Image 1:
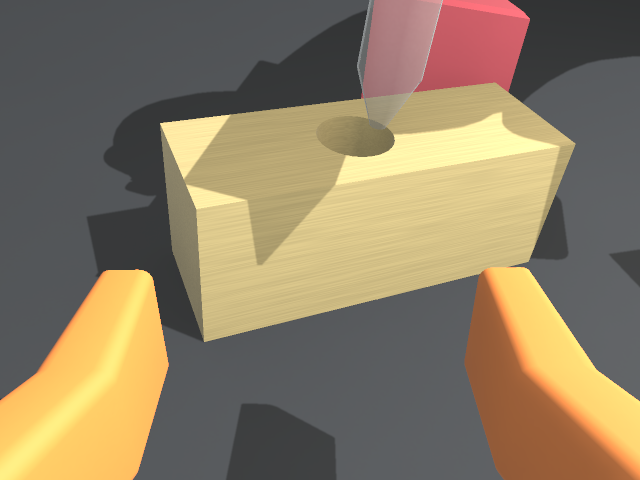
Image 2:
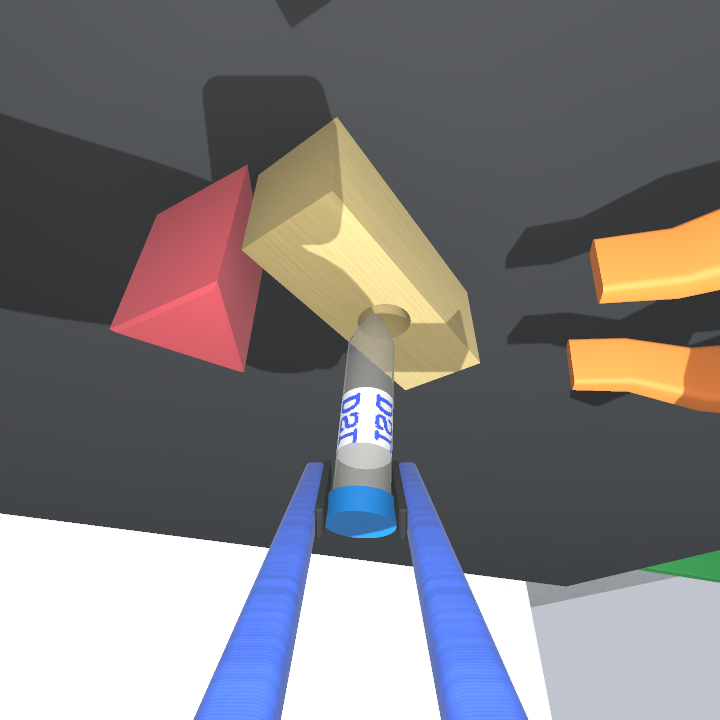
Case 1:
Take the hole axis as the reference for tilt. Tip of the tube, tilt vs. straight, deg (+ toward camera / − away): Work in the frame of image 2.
-3.3°
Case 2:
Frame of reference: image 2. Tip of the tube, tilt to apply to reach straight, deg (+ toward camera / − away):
3.3°
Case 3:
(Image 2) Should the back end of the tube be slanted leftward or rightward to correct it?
It should be slanted rightward.
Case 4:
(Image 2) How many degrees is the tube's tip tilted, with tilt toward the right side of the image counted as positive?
3.4°
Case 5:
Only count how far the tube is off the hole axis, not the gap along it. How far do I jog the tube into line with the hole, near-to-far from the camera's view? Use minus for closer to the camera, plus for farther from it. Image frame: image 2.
+4.4 mm
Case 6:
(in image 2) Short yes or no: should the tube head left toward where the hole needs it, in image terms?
No
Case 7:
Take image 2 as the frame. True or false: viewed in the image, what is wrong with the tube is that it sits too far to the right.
False
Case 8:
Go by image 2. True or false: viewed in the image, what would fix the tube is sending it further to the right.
True
